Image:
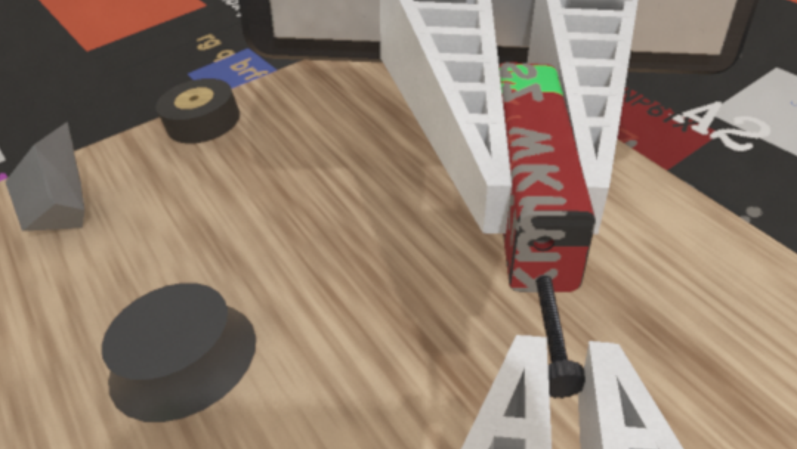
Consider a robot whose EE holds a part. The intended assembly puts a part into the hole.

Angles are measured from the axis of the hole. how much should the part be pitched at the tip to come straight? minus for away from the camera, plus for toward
-5°
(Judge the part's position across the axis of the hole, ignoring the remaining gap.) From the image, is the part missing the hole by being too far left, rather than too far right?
Yes
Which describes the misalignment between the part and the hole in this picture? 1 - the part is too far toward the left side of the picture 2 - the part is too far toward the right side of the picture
1
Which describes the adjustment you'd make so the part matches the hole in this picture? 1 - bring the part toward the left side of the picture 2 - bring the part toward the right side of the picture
2
